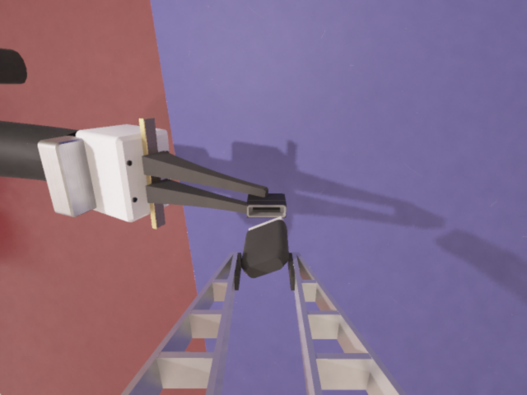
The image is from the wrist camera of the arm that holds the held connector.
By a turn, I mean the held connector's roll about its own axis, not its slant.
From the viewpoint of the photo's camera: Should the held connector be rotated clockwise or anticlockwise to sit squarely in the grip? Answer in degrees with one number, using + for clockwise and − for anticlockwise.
+24

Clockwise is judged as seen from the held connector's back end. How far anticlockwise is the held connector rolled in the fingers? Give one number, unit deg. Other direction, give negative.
+24

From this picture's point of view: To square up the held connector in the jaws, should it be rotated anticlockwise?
no

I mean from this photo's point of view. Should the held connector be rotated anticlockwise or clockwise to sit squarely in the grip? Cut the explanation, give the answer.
clockwise
